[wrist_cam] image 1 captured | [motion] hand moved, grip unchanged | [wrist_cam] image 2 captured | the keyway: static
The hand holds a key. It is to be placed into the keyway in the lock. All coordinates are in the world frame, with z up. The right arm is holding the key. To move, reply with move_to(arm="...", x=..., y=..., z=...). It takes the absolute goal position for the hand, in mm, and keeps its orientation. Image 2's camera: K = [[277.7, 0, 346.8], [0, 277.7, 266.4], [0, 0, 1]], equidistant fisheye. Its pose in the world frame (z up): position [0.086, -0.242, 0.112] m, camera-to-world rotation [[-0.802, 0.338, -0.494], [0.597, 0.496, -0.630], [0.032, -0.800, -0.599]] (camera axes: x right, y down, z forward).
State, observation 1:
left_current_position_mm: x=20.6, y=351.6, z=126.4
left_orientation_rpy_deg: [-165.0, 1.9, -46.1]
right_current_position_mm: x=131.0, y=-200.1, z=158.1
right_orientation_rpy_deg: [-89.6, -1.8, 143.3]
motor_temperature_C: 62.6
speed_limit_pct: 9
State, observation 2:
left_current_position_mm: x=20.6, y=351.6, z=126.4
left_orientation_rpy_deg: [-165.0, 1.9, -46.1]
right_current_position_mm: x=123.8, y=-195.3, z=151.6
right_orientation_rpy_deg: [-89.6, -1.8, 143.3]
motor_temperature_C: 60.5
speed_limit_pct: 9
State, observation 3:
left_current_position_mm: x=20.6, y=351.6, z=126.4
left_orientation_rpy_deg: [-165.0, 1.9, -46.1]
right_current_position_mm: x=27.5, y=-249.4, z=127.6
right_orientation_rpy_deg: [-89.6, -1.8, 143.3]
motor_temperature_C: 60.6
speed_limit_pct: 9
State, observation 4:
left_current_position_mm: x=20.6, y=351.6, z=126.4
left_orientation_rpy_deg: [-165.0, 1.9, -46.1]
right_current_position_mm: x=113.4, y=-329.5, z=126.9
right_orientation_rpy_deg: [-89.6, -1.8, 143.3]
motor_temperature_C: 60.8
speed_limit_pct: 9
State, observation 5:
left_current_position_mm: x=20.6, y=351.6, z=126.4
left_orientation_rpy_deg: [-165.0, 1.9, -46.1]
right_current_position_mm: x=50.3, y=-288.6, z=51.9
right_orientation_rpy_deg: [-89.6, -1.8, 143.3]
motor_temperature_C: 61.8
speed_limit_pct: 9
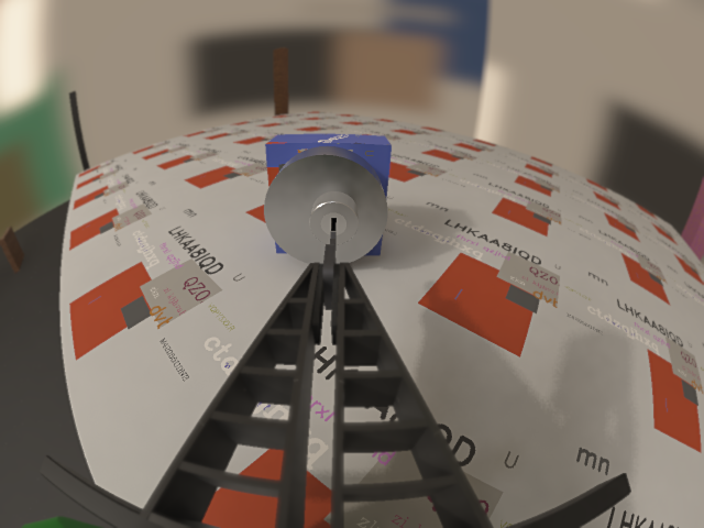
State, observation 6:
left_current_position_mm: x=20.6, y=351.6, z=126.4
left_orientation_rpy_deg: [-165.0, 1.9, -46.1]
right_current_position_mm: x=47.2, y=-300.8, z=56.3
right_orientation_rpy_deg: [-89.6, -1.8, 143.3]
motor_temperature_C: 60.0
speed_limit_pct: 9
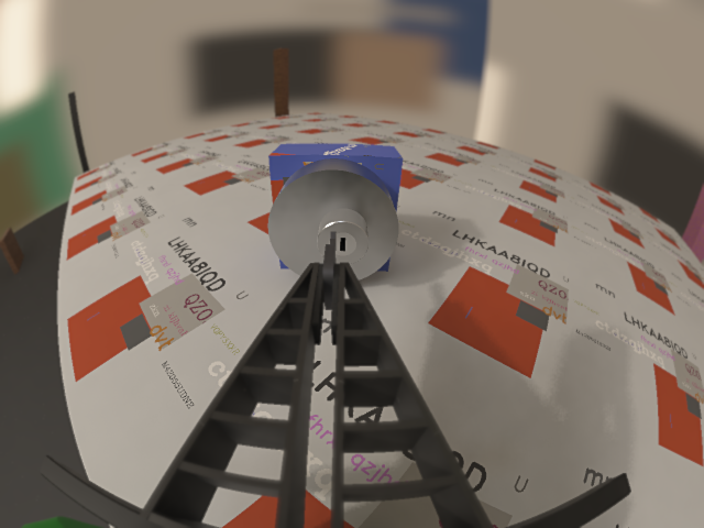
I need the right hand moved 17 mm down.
move_to(arm="right", x=47.2, y=-300.8, z=39.3)
